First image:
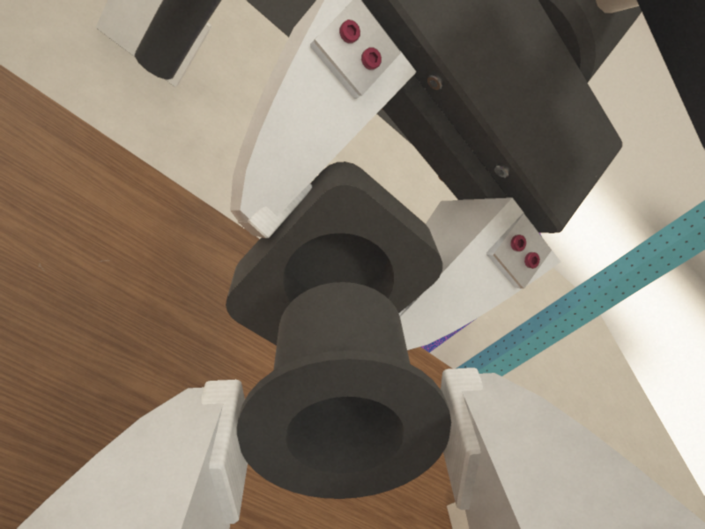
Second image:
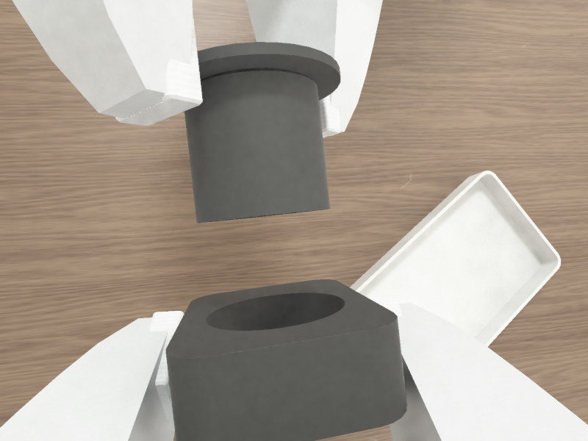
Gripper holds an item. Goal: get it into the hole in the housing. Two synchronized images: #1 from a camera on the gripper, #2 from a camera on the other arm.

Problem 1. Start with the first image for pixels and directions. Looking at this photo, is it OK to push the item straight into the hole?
Yes. It's lined up and straight, so slide it straight in.
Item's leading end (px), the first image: (340, 332)
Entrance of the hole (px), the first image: (339, 281)
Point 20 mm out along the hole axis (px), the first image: (341, 330)
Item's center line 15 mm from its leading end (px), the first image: (342, 380)
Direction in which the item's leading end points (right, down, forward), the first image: [-0.05, -0.54, 0.84]
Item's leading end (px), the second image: (264, 215)
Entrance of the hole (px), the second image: (275, 308)
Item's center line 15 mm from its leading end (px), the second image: (256, 147)
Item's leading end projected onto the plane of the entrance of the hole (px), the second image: (274, 308)
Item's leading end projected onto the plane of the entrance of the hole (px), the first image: (338, 283)
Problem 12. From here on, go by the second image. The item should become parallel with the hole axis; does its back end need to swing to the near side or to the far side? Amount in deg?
0°
